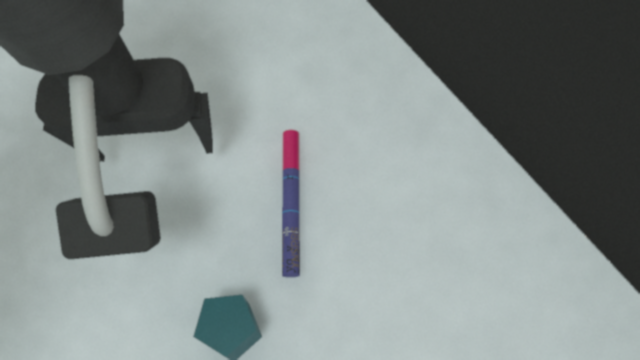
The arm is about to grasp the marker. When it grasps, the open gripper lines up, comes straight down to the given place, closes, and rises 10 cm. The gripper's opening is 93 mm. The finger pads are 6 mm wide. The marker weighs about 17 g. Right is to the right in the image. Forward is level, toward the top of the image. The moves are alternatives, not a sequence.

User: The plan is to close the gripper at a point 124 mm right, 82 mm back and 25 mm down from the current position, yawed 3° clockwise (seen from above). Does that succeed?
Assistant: Yes.

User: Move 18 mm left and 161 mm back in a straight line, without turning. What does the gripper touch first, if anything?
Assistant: Nothing

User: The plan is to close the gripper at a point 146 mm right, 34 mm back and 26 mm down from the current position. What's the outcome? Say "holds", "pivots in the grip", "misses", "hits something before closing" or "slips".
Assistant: holds
